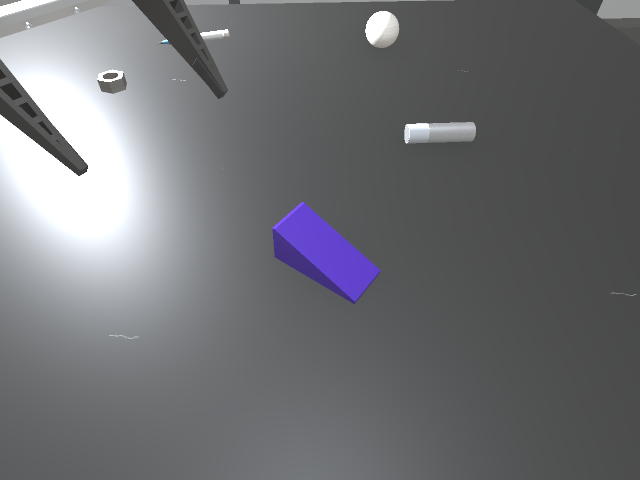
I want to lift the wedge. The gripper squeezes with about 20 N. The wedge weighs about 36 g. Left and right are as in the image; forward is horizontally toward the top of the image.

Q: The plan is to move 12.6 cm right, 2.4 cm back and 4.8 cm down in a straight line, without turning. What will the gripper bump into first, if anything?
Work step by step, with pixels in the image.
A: Path of the gripper's tip: (161, 128) to (350, 209)
Height above the table: 8.3 cm to 3.5 cm
Nothing is in the way.
Answer: Nothing
